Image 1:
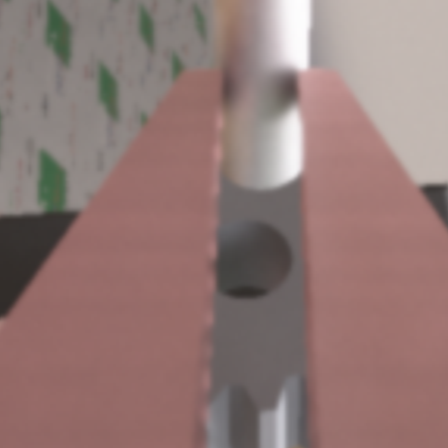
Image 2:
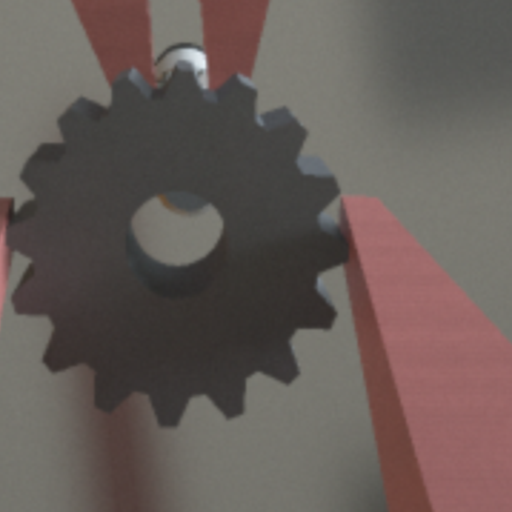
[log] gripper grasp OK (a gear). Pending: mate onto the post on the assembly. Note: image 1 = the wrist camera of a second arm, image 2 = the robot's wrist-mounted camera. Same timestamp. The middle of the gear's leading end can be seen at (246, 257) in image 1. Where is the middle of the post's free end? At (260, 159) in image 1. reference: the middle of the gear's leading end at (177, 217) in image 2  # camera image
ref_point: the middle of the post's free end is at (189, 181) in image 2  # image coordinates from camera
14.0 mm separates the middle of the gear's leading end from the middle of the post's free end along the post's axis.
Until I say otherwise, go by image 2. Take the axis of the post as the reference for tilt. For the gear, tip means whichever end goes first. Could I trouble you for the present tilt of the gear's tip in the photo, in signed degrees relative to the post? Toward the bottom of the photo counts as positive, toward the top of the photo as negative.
+2.6°
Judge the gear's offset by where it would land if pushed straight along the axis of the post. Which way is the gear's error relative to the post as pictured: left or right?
Left
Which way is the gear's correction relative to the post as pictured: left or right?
Right
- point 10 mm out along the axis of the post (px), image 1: (259, 230)
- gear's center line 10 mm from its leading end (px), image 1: (246, 325)
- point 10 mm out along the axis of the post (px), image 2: (190, 206)
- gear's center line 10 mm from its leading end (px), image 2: (176, 244)
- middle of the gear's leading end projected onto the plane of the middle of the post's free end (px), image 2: (177, 182)
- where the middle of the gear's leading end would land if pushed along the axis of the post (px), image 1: (245, 160)
